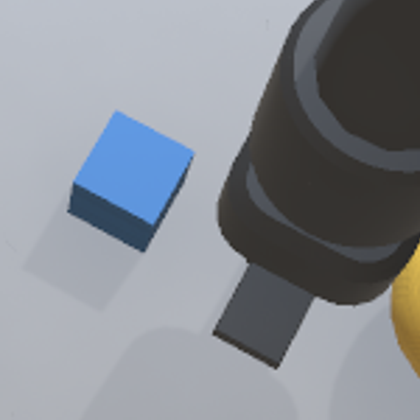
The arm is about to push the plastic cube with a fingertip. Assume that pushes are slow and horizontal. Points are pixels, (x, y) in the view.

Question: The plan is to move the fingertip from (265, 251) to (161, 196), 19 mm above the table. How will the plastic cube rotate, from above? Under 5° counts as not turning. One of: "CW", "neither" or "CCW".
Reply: neither
